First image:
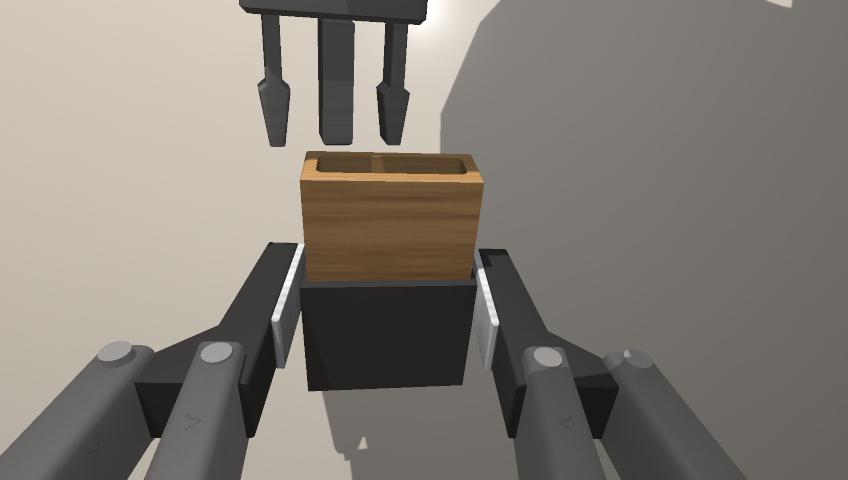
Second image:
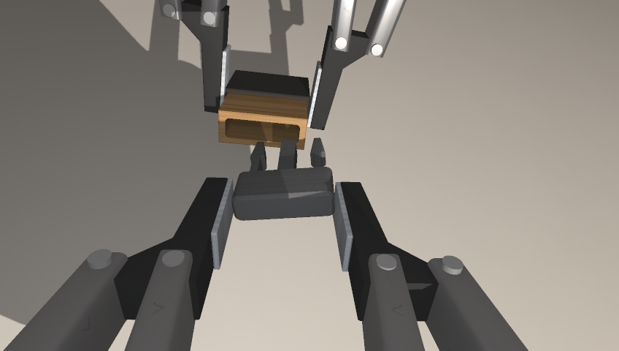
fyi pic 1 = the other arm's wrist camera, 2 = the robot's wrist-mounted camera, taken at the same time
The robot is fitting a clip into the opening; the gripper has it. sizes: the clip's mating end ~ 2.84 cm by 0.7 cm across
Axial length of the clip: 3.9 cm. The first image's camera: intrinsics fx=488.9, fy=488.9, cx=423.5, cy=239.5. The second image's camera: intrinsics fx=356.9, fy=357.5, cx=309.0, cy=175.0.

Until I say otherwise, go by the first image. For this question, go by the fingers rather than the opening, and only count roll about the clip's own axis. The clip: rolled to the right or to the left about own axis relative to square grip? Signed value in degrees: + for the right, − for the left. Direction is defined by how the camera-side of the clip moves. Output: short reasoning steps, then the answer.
Across its leading end, its midline runs from (269, 141) to (396, 140)
Square in the fingers, that would run from (269, 138) to (398, 142)
So it's rolled about 8° to the right
=> 8

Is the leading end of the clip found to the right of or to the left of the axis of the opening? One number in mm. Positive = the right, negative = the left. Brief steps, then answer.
Leading end at (335, 140), opening at (392, 164)
Gap along the axis ≈ 3.1 mm
Pushed straight in, it lands at (335, 154)
Its miss has a component of 56.4 px to the left
Scale that way ≈ 4.96 px/mm
Offset = 56.4 / 4.96 = 11.4 mm
=> -11.4

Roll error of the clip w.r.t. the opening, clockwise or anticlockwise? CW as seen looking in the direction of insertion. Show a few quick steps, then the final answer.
Across its leading end, its midline runs from (269, 141) to (396, 140)
Matched to the opening, that would run from (270, 137) to (398, 143)
So it's rolled about 11° anticlockwise
=> anticlockwise

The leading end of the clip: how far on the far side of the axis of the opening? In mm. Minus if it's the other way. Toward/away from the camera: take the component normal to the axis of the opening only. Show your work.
The first image: leading end at (335, 140), opening at (392, 164)
The second image: leading end at (289, 147), opening at (262, 131)
Let g be the gap along the axis, d the offset away from the first image's camera, and s the offset to the right in the first image
s ≈ -11.4 mm
In the first image it looks 4.3 mm out along the axis: 0.92 g + 0.4 d + 0.02 s = 4.3
In the second image it looks 3.9 mm out along the axis: 0.41 g + 0.91 d + 0.12 s = 3.9
Solving: g = 3.0 mm, d = 4.4 mm
=> 4.4

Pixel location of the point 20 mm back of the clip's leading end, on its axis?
(335, 34)

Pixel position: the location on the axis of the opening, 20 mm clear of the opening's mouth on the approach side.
(395, 61)

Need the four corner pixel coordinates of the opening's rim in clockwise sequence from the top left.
(318, 155), (461, 158), (468, 174), (315, 172)

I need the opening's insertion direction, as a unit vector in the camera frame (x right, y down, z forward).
[-0.07, 0.85, 0.53]

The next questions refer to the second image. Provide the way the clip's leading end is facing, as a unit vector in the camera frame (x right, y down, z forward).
[0.01, -0.56, 0.83]

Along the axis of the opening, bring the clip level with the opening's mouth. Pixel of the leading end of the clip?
(289, 144)
